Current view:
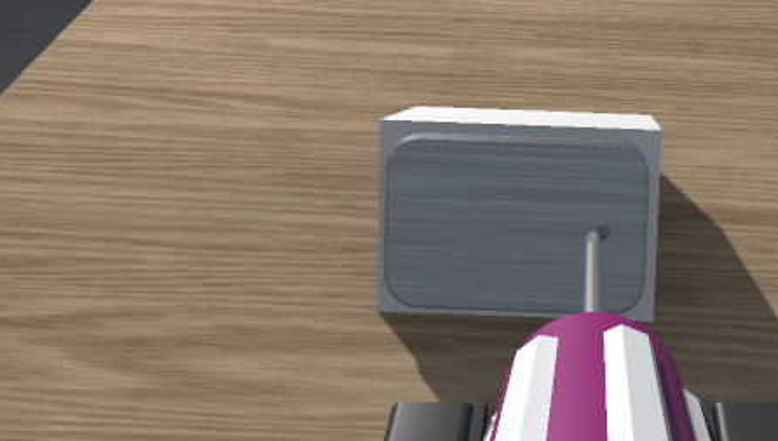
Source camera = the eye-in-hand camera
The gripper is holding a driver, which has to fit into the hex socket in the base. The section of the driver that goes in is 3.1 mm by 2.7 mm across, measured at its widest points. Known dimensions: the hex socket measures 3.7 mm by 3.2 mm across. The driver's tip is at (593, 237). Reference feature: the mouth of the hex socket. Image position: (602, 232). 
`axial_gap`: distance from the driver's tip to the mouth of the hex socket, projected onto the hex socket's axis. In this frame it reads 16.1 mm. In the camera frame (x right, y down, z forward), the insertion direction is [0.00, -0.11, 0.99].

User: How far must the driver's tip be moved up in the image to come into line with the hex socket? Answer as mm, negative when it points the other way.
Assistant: -2

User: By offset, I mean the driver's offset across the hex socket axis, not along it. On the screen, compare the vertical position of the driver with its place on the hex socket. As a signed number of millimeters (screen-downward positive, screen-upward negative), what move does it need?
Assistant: +2 mm

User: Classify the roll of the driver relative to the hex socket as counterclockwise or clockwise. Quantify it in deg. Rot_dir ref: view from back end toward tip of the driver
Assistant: Unclear from this view: somewhere between 14 degrees clockwise and 17 degrees counterclockwise. A closer look or another angle would help.

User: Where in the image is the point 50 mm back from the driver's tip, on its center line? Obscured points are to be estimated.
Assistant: (593, 307)

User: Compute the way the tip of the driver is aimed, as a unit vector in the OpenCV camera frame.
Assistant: [0.00, -0.10, 0.99]

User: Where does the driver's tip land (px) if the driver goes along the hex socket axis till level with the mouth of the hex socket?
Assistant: (593, 222)

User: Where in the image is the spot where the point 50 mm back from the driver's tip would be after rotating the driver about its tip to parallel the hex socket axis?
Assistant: (592, 307)
